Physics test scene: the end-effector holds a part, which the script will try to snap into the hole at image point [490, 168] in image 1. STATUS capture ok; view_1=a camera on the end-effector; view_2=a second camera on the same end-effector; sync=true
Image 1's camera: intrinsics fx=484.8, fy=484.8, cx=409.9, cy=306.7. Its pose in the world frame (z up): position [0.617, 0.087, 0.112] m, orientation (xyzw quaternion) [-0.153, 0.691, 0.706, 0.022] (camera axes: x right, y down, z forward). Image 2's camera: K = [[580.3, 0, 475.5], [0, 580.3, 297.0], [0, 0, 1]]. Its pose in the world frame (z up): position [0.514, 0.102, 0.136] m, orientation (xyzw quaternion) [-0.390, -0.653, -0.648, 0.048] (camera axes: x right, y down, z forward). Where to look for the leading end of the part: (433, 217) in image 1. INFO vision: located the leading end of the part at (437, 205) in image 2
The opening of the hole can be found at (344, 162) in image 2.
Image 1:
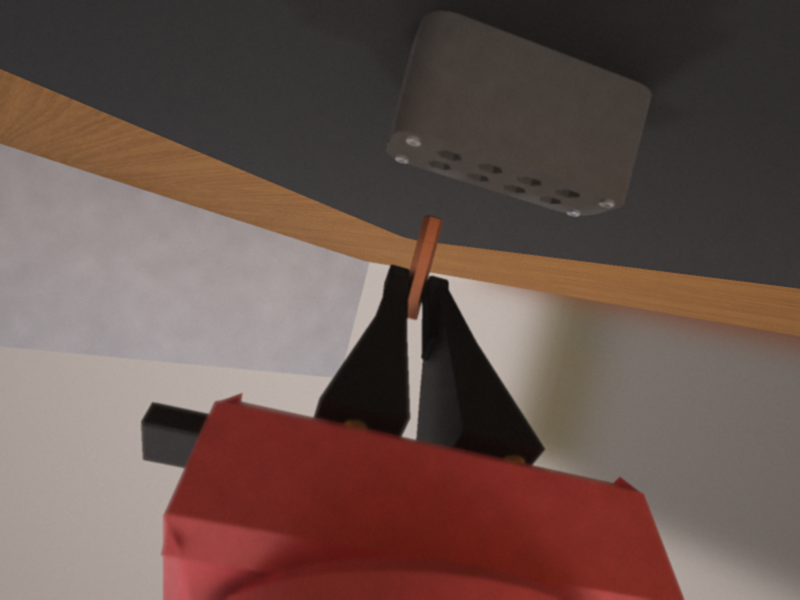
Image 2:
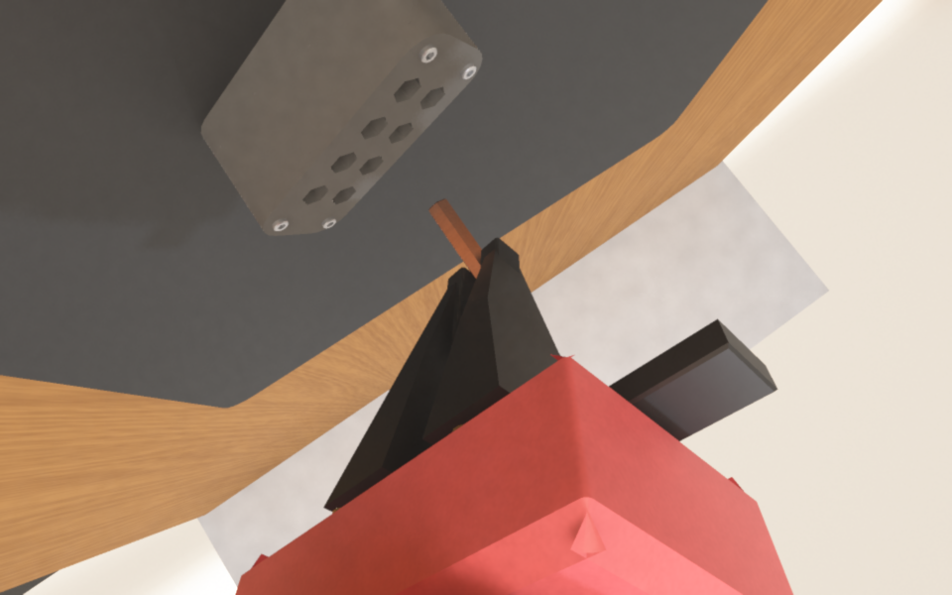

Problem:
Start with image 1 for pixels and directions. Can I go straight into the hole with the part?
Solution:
Not yet. Shift the part 13.3 mm right and 38.0 mm toward the camera. Then slide it straight in.
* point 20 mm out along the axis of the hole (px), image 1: (472, 238)
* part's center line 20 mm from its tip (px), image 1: (419, 272)
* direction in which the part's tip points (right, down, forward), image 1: [0.26, -0.97, 0.00]
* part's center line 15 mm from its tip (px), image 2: (464, 244)
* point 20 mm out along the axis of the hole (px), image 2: (388, 227)
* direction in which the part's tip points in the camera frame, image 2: [-0.56, -0.81, 0.15]
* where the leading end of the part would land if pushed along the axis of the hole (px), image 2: (419, 180)
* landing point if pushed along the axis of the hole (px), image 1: (440, 191)
